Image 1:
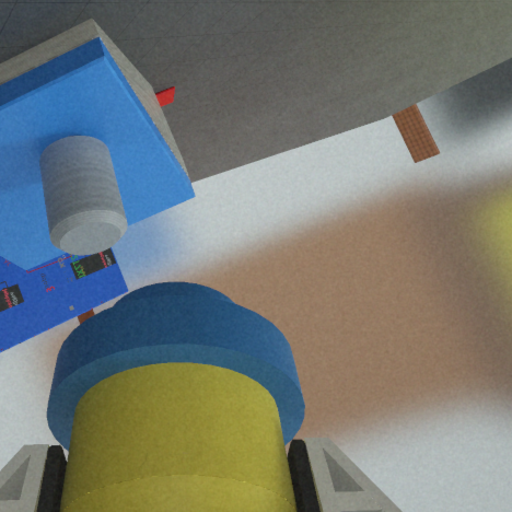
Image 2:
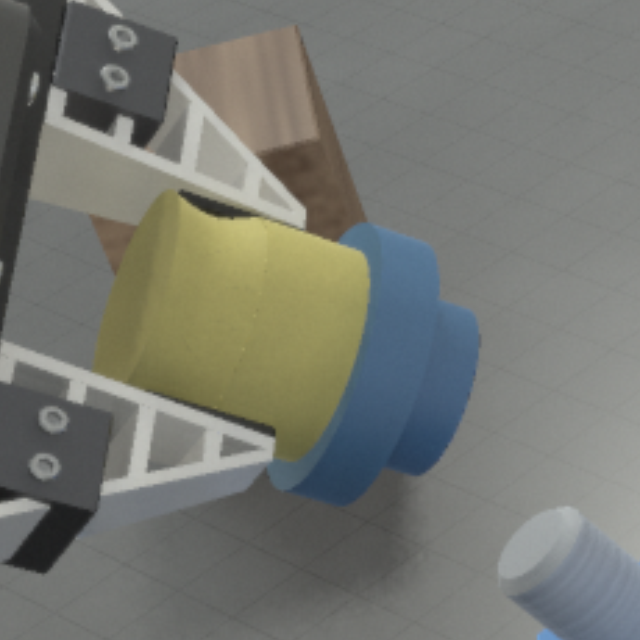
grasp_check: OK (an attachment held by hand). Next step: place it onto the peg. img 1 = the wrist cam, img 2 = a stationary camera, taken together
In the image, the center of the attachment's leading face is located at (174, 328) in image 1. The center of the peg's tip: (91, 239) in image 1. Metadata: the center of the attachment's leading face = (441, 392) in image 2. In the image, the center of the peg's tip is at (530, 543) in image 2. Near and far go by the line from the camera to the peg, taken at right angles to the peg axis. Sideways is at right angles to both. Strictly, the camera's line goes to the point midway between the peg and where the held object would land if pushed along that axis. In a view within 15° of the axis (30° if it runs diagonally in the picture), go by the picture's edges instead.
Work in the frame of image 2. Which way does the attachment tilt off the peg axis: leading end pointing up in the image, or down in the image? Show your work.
Leading end at (441, 392)
30 mm back along its center line: (260, 336)
If it were straight, that would be at (303, 275)
The difference has a component of 74.3 px down in the image
At about 6.42 px/mm, that's 74.3 / 6.42 = 11.6 mm
Its rear end leans asin(11.6 / 30) = 23° that way, so its leading end points up in the image
Final answer: Up
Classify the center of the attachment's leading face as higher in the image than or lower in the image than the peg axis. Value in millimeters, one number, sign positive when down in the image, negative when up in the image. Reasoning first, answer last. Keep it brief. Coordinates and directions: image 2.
Leading end at (441, 392), peg at (530, 543)
Gap along the axis ≈ 25.5 mm
Pushed straight on, it lands at (551, 485)
Its miss has a component of 57.8 px up in the image
Scale that way ≈ 6.04 px/mm
Offset = 57.8 / 6.04 = 9.6 mm
Final answer: -9.6
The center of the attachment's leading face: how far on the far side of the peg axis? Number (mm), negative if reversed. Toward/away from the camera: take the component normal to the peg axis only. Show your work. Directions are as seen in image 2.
Image 2: leading end at (441, 392), peg at (530, 543)
Image 1: leading end at (174, 328), peg at (91, 239)
Let g be the gap along the axis, d the offset away from image 2's camera, and s the offset downward in image 2
s ≈ -9.6 mm
In image 2 it looks 26.9 mm out along the axis: 0.9 g + 0.43 d = 26.9
In image 1 it looks 21.7 mm out along the axis: 0.86 g - 0.38 d - 0.33 s = 21.7
Solving: g = 25.6 mm, d = 9.1 mm
Final answer: 9.1
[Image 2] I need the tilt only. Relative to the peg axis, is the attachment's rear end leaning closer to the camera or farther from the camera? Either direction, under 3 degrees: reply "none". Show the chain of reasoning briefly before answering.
If it were straight, the attachment would be seen about 67° from end-on
It's seen about 72° from end-on
Its rear end leans 72 - 67 = 5° farther from the camera, so its leading end points closer to the camera
Final answer: Farther
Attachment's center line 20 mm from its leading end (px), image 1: (176, 422)
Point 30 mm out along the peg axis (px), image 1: (116, 367)
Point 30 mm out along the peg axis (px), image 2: (397, 434)
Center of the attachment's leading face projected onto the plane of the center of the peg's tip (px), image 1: (146, 226)
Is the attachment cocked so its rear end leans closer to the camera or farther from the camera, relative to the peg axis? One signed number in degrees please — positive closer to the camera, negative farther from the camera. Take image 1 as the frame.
19
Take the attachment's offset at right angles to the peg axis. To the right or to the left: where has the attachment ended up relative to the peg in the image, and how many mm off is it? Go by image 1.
To the right, 13.3 mm
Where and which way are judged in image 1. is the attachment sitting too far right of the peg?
yes
